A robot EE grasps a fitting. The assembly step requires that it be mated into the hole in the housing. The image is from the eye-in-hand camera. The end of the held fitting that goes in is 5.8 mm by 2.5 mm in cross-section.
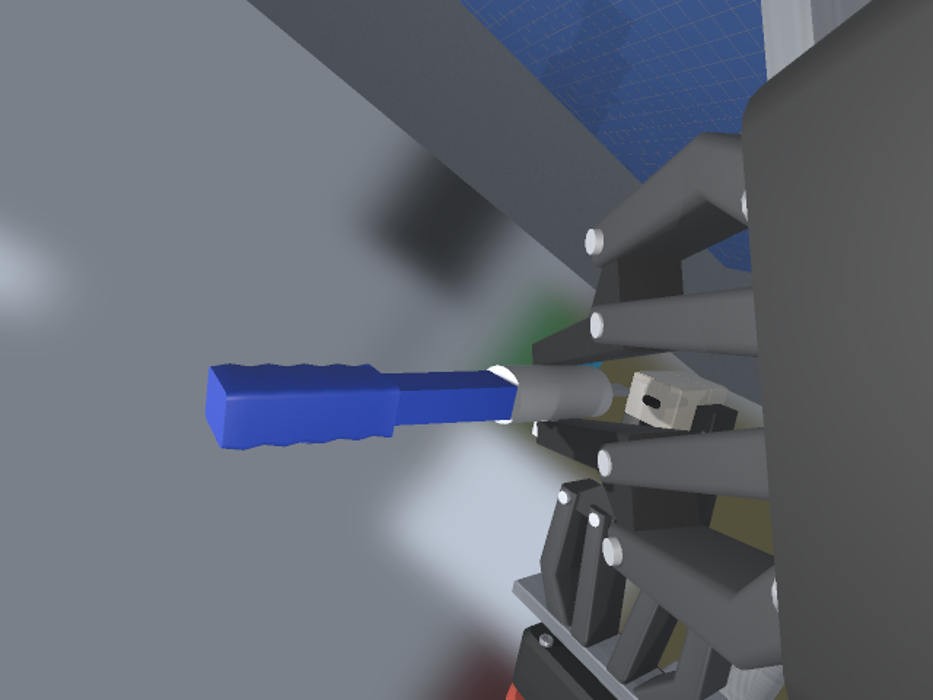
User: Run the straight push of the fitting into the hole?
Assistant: Not yet. Shift the fitting 0.39 cm down in the image and 0.28 cm closer to the camera. Then guide it straight in.

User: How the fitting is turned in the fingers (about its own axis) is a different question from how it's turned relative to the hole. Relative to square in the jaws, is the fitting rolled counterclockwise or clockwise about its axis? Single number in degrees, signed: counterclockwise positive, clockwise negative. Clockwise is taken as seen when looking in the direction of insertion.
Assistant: -23

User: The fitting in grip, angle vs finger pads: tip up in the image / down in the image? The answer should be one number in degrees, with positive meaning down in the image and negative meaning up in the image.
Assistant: 0

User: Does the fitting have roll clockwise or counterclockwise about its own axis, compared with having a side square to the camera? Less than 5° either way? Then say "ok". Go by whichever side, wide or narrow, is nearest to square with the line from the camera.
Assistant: Clockwise
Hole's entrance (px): x=651, y=401
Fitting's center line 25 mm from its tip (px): x=558, y=392
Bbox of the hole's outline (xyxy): [642, 394, 660, 409]
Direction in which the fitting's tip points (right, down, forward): [0.81, 0.02, 0.58]
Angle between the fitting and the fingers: 65°
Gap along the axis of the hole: 0.90 cm
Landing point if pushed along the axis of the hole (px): x=642, y=388
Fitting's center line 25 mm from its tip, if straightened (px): x=558, y=392
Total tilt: 0°
